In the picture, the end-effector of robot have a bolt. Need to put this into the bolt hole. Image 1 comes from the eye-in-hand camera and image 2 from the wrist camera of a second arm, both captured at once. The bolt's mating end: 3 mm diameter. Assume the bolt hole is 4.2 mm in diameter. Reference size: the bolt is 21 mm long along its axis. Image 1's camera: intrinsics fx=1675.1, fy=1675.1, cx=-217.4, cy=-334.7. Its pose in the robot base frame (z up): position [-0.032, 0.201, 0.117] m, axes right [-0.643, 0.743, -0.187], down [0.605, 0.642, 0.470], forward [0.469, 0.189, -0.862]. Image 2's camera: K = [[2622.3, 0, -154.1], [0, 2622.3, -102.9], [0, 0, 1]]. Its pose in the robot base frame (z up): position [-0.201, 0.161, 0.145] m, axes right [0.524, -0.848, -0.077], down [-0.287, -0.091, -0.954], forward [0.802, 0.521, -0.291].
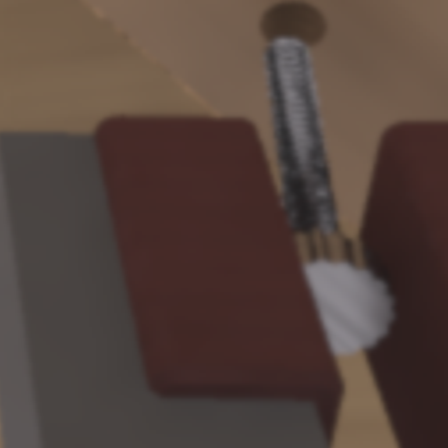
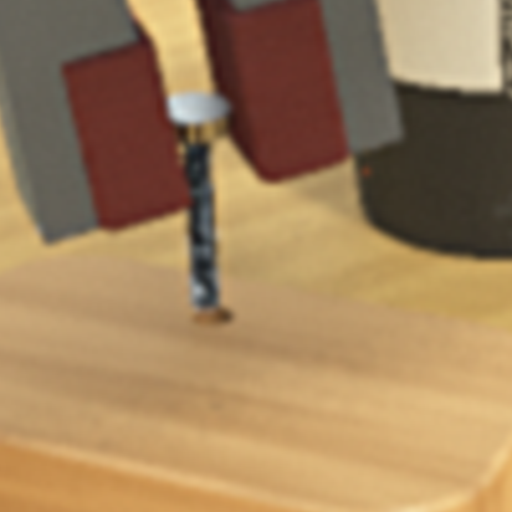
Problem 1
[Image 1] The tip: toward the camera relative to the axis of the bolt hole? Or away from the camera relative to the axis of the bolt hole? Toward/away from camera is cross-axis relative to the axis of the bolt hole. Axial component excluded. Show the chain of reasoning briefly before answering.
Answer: Image 1: tip at [286, 54], bolt hole at [293, 26]
Image 2: tip at [206, 304], bolt hole at [211, 315]
Let g be the gap along the axis, d the offset away from image 1's camera, and s the offset to the right in image 1
s ≈ -0.6 mm
In image 1 it looks 1.8 mm out along the axis: 0.64 g + 0.77 d = 1.8
In image 2 it looks 1.1 mm out along the axis: 0.9 g + 0.39 d - 0.21 s = 1.1
Solving: g = 0.1 mm, d = 2.2 mm
So: Away
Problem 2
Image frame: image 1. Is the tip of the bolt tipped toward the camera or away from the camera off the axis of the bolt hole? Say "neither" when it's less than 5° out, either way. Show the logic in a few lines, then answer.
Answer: If it were straight, the bolt would be seen about 41° from end-on
It's seen about 40° from end-on
Its tail end leans 41 - 40 = 1° toward the camera, so its tip points away from the camera
So: neither
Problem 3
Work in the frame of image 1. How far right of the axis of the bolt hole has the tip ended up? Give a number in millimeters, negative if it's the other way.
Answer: -0.6
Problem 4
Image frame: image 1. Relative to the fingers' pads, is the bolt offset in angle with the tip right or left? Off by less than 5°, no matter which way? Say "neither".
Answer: Right
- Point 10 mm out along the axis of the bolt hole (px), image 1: [305, 136]
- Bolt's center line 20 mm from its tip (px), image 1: [322, 293]
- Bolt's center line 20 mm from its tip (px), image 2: [195, 118]
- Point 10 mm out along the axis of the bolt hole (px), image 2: [207, 222]
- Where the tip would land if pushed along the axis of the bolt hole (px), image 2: [206, 306]
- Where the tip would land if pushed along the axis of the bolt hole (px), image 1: [286, 52]
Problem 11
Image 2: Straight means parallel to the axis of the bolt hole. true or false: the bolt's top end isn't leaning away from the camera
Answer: true
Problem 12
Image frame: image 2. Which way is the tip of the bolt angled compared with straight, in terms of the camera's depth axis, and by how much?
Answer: Away from the camera, 2°
